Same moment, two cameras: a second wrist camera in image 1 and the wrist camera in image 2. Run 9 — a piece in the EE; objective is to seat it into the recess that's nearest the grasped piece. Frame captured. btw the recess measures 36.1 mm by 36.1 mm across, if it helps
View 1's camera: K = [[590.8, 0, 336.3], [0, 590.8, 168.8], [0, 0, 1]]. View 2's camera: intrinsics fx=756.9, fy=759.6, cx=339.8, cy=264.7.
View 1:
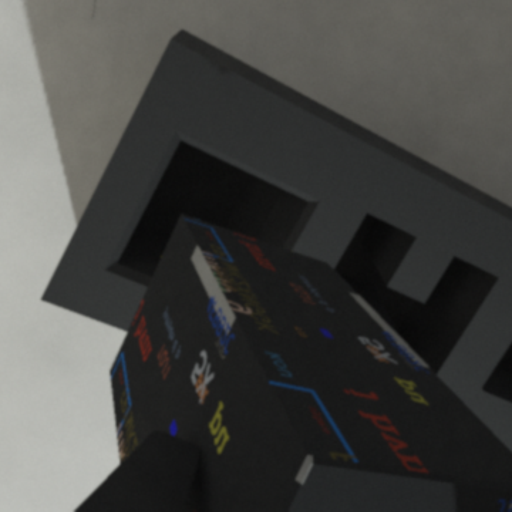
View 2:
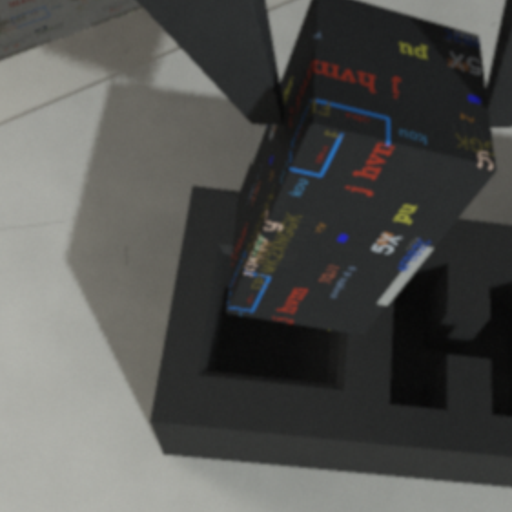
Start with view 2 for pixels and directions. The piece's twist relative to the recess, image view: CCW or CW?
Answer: CCW

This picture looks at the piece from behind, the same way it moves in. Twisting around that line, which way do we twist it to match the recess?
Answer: Clockwise.

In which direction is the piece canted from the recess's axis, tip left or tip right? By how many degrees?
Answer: Left, 11°

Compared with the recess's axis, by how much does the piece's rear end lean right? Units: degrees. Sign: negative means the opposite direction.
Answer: 11

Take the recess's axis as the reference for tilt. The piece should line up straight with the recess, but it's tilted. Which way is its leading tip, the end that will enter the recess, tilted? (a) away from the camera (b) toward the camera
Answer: b

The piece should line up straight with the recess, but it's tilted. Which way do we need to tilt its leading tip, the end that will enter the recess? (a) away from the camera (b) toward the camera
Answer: a
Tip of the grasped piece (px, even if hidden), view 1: [224, 312]
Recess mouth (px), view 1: [214, 234]
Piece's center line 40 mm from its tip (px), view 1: [290, 447]
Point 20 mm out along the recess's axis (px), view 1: [213, 269]
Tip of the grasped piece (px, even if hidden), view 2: [298, 264]
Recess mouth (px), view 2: [278, 314]
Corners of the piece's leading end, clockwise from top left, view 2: [239, 198], [360, 223], [360, 334], [227, 312]
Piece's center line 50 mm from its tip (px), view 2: [371, 133]
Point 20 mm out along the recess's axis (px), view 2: [282, 286]
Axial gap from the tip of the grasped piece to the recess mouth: 35.8 mm
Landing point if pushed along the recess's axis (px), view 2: [289, 318]
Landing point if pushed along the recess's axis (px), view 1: [223, 242]

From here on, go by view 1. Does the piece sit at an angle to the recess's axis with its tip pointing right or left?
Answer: Left

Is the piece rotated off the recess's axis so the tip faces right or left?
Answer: Left
